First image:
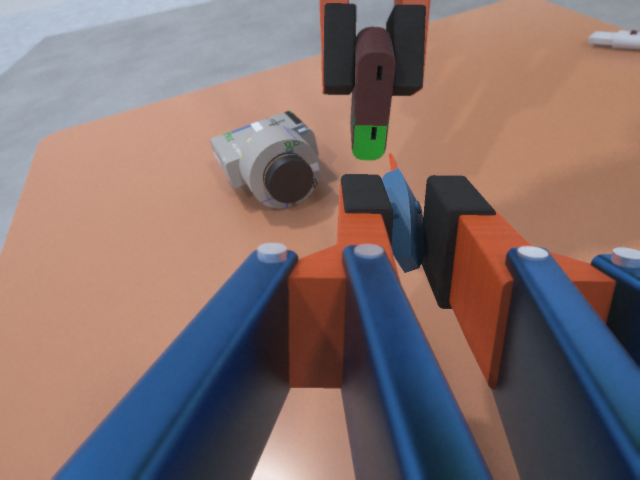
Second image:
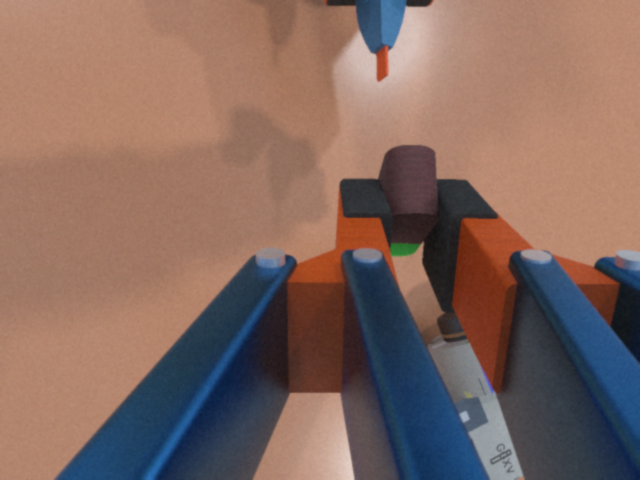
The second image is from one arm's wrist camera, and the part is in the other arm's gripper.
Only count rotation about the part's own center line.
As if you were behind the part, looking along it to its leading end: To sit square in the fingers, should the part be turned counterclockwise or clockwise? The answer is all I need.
clockwise
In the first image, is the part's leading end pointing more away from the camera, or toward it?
away
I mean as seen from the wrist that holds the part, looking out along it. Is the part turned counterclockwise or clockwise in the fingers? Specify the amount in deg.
29° counterclockwise
